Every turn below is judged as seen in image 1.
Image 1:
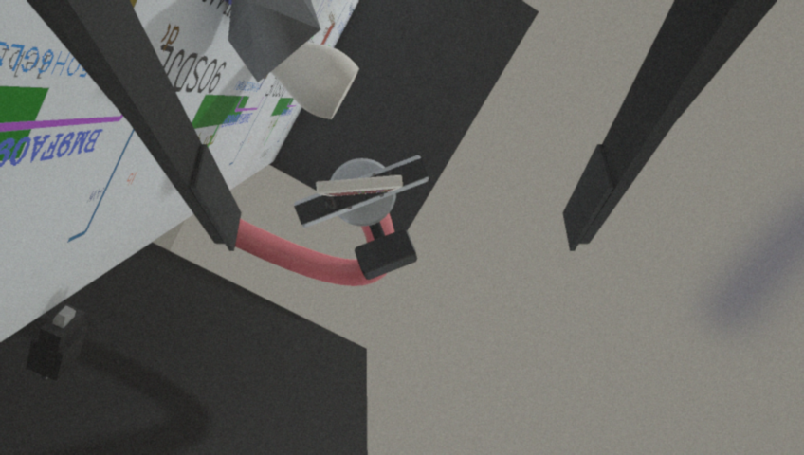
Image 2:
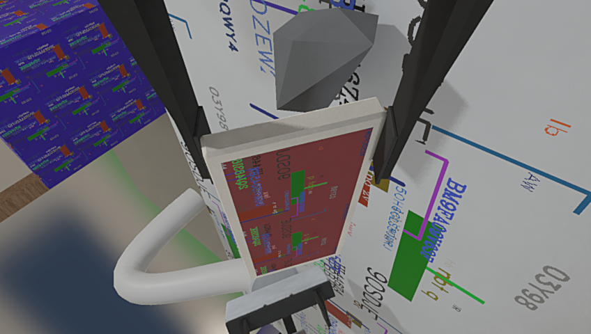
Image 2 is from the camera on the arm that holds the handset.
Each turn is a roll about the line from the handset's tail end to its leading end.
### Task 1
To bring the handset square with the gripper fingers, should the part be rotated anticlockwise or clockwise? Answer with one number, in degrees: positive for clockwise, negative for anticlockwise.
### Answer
-16
